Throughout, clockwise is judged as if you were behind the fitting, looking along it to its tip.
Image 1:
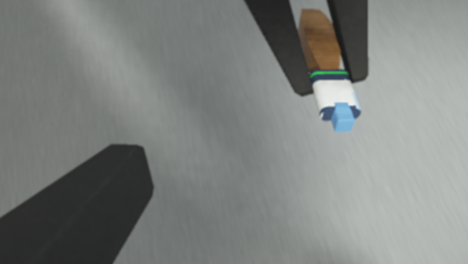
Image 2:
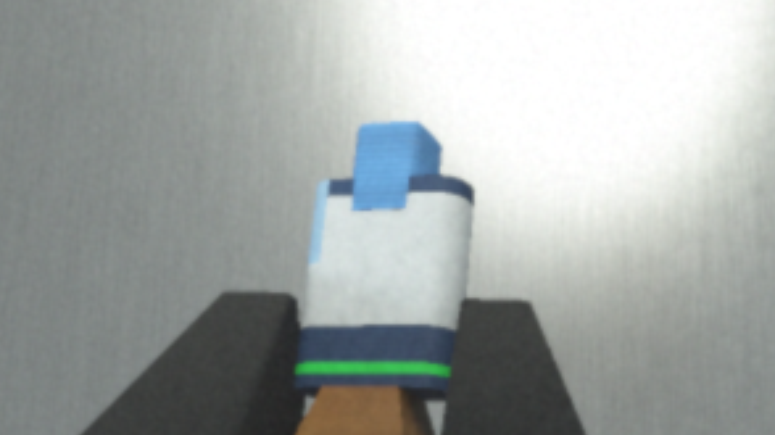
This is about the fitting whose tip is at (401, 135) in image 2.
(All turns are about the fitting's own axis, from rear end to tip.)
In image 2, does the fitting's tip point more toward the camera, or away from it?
away
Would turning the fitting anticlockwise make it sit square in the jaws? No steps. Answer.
no
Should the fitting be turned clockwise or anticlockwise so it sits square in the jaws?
clockwise
